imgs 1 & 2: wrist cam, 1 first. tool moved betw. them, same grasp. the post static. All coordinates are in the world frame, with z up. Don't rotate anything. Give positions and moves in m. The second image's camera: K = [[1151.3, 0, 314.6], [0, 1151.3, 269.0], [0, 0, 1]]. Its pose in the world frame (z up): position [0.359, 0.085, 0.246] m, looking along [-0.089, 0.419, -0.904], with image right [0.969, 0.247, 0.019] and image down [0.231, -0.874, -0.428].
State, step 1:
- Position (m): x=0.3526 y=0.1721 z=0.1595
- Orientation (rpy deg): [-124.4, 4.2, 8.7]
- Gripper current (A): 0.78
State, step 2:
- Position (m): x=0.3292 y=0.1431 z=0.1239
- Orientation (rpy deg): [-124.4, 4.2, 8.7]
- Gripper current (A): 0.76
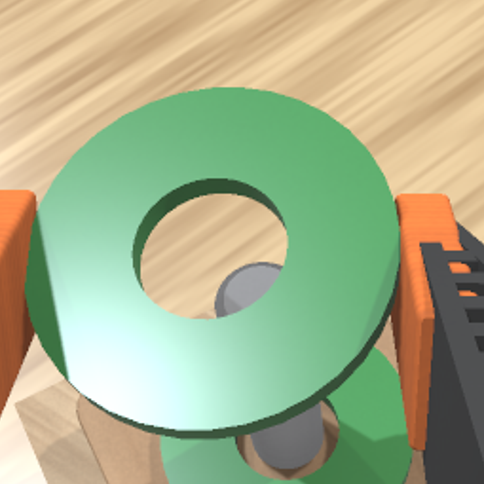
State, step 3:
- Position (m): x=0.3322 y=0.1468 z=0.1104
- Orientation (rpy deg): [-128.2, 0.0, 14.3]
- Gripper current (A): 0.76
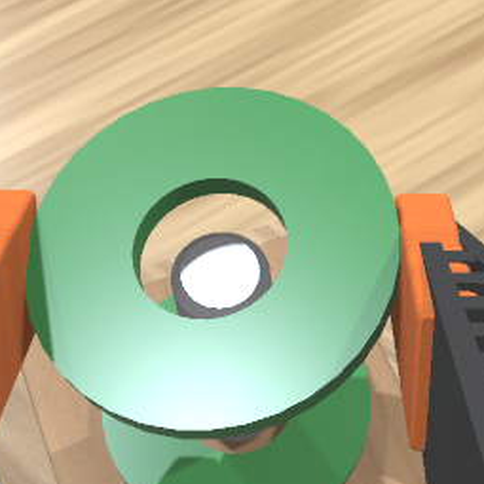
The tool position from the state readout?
x=0.3322 y=0.1468 z=0.1104
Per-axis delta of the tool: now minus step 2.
x=0.0030 y=0.0037 z=-0.0135
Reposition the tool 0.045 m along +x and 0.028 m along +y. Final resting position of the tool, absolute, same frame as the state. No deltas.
x=0.3772 y=0.1748 z=0.1104
